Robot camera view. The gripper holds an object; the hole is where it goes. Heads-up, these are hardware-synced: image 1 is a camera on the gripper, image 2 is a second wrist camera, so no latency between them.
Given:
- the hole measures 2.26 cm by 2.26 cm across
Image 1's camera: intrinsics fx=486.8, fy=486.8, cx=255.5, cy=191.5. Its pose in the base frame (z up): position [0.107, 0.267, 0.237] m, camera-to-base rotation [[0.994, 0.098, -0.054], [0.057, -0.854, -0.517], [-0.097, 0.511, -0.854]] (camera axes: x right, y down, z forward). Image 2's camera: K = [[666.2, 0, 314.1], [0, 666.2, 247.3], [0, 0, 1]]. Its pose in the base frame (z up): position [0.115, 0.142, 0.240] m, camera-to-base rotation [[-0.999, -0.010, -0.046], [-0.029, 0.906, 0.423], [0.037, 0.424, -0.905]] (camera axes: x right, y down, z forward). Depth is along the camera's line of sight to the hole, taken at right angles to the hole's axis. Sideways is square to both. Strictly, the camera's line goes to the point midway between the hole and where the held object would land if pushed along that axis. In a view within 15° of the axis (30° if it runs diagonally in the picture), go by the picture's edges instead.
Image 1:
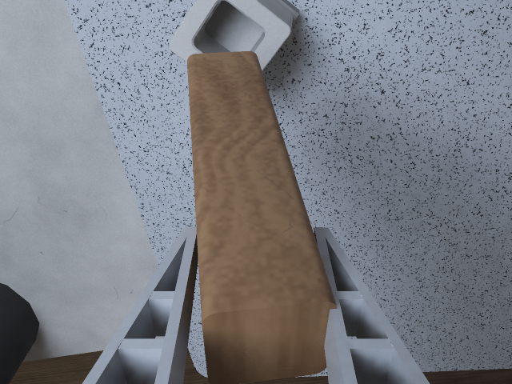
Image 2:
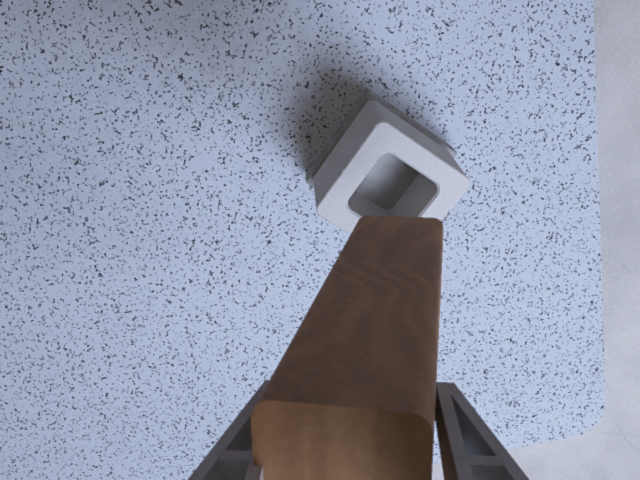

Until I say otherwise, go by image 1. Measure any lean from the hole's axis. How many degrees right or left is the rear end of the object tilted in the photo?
16° right.
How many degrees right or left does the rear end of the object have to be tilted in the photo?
16° left.
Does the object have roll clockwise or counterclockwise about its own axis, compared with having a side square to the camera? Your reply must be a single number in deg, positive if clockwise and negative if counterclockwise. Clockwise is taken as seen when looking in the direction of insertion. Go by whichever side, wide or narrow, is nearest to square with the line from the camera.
7
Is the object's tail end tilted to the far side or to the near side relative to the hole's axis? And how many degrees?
far side, 1°
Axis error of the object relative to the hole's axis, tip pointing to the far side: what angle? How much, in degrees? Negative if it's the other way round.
-1
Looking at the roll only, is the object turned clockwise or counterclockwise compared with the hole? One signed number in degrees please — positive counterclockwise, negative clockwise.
36
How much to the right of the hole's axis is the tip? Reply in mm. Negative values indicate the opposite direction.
6.0
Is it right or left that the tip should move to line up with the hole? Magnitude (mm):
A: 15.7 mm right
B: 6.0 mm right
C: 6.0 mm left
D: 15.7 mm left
C
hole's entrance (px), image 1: (228, 39)
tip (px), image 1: (223, 84)
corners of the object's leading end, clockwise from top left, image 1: (186, 54), (257, 50), (257, 112), (191, 116)
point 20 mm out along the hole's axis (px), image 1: (220, 52)
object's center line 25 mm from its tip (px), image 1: (231, 126)
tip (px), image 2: (399, 257)
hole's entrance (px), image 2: (392, 196)
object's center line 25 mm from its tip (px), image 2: (390, 291)
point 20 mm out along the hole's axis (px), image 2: (402, 220)
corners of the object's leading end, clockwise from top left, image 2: (356, 215), (444, 217), (440, 300), (356, 295)
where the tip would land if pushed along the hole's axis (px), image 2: (375, 190)
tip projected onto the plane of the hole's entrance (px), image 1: (242, 45)
